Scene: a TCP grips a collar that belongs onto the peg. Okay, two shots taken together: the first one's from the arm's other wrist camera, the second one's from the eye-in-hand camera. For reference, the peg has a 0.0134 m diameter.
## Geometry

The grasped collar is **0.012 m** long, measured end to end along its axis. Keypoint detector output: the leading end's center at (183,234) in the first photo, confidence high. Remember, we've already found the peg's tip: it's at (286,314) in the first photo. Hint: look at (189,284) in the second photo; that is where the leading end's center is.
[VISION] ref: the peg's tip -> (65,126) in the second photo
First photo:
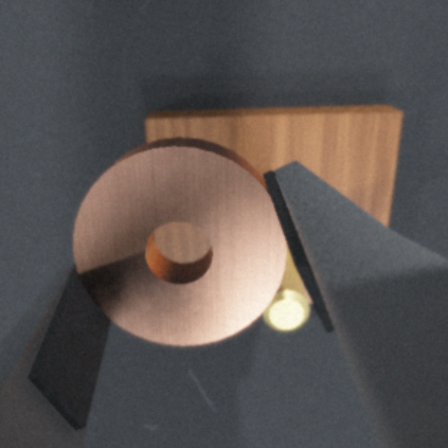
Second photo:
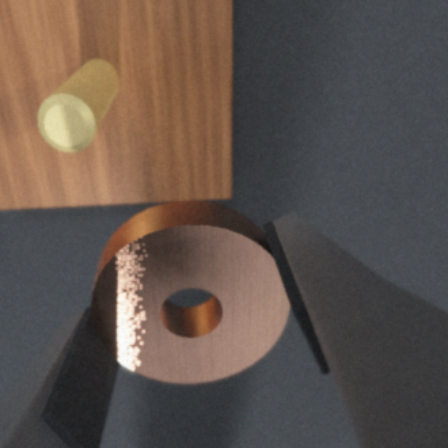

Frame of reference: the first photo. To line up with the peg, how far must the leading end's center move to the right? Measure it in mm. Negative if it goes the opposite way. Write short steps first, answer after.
Leading end at (183,234), peg at (286,314)
Gap along the axis ≈ 19.6 mm
Pushed straight on, it lands at (188,206)
Its miss has a component of 87.8 px to the left
Scale that way ≈ 3.67 px/mm
Offset = 87.8 / 3.67 = 23.9 mm
=> 23.9
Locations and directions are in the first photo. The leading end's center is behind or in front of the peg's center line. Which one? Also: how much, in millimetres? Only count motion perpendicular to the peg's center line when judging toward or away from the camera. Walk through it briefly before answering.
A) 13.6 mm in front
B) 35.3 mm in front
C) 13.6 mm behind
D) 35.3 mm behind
The first photo: leading end at (183,234), peg at (286,314)
The second photo: leading end at (189,284), peg at (65,126)
Let g be the gap along the axis, d the offset away from the first photo's camera, and s the offset to the right in the first photo
s ≈ -23.9 mm
In the first photo it looks -22.2 mm out along the axis: 0.53 g + 0.84 d + 0.13 s = -22.2
In the second photo it looks 10.3 mm out along the axis: 0.31 g - 0.61 d + 0.73 s = 10.3
Solving: g = 20.0 mm, d = -35.3 mm
=> B
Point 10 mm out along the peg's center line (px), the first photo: (291,333)
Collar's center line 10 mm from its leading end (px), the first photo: (179,251)
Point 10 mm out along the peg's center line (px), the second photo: (56,137)
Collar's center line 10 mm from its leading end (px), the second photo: (191,309)
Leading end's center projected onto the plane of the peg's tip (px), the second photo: (187,246)
